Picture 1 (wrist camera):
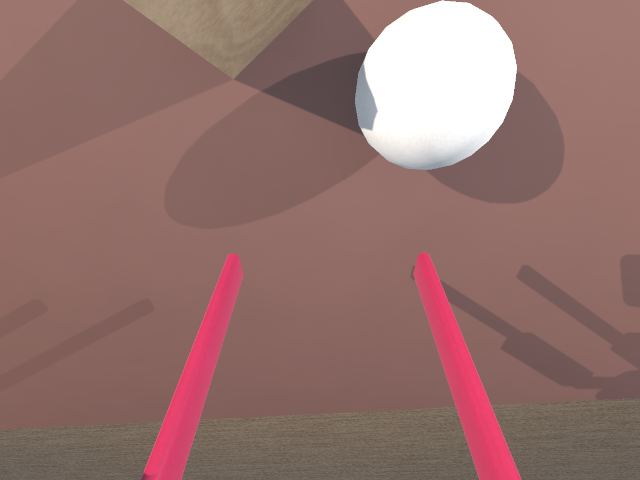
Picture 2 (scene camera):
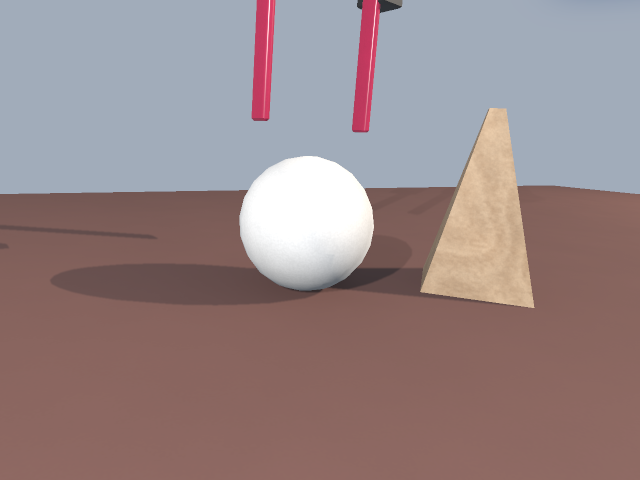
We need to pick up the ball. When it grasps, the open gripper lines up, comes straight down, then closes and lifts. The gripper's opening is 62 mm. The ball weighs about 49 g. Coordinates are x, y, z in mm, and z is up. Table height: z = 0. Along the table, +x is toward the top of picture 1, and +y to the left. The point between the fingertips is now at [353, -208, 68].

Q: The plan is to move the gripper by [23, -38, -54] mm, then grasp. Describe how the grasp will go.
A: A finger catches its edge, and pushes it aside.

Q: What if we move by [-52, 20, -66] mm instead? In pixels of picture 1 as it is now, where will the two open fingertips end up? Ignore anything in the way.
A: [246, 252] and [343, 252]

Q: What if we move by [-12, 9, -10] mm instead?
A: [230, 270] and [381, 269]

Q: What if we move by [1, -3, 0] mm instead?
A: [248, 262] and [422, 261]

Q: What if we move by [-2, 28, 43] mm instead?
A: [96, 383] and [340, 384]

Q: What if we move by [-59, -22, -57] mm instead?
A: [311, 271] and [410, 271]

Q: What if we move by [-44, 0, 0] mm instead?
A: [257, 335] and [395, 335]

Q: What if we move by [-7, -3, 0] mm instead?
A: [252, 278] and [418, 277]
